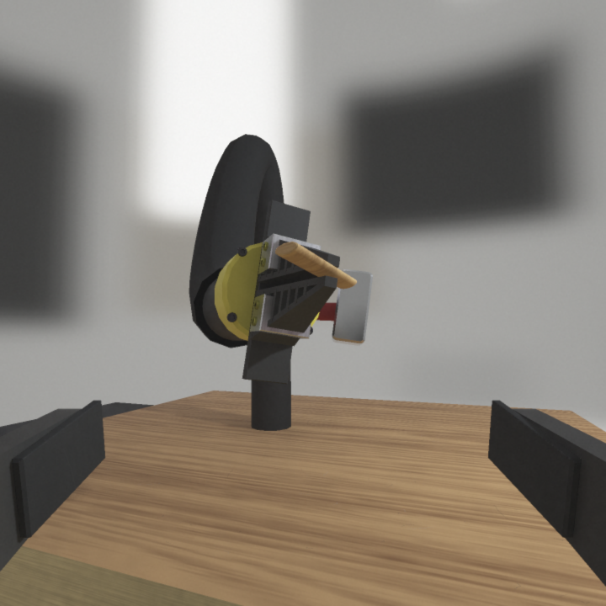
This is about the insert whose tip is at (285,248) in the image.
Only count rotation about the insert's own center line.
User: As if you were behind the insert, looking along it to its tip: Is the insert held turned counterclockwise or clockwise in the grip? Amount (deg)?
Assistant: 13° clockwise
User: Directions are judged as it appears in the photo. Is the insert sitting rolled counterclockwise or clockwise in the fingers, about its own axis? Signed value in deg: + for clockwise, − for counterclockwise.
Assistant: -13
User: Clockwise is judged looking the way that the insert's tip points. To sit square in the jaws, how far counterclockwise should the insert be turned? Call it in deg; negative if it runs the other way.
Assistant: +13
